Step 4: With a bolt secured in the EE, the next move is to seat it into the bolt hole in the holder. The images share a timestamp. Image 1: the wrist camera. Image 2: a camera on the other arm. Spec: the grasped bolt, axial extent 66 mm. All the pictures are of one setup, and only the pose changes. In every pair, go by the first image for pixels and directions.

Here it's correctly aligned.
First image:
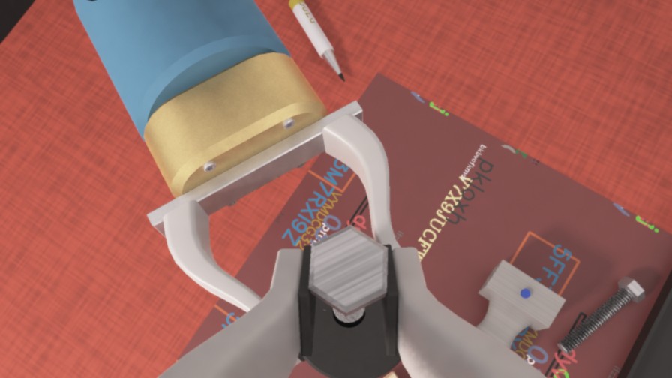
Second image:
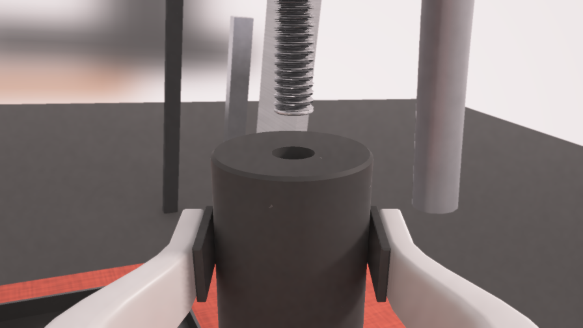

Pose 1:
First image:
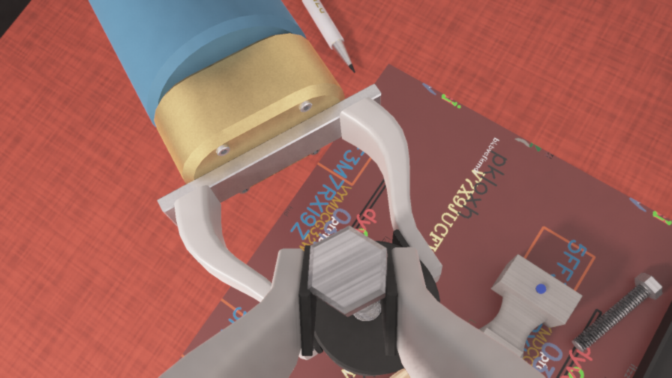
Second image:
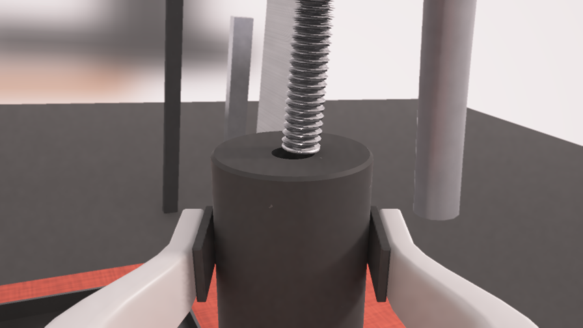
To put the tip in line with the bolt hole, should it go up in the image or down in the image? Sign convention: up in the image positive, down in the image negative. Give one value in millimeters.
1.8
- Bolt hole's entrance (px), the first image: (369, 299)

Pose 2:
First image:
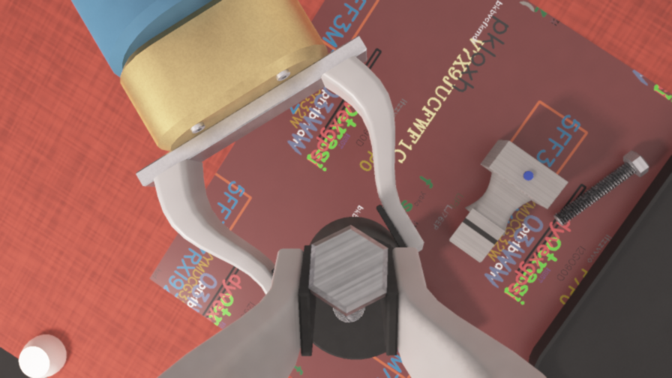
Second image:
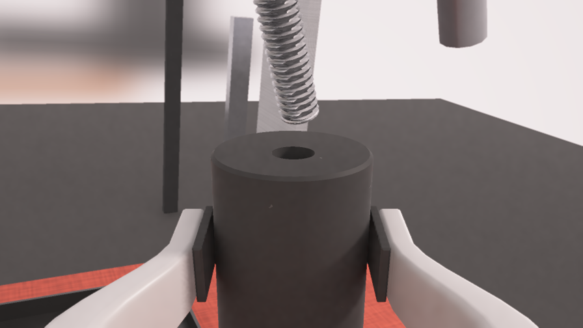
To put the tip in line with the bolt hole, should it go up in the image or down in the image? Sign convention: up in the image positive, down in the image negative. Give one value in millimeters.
1.8
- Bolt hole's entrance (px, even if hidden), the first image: (351, 293)

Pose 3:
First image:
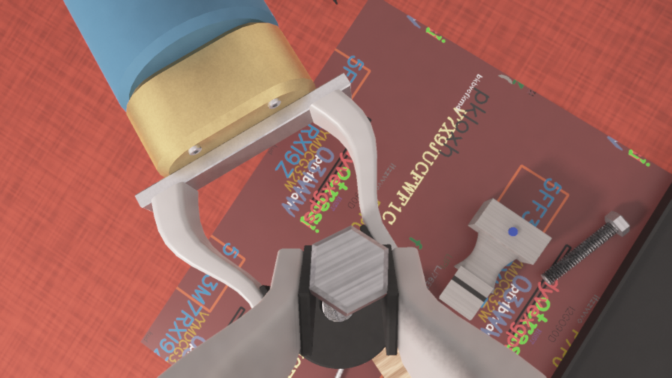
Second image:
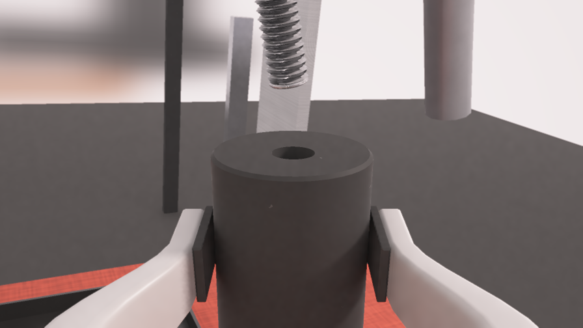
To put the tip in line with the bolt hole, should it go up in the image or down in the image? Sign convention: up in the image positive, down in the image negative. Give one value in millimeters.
-0.1
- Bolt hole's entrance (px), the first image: (334, 301)
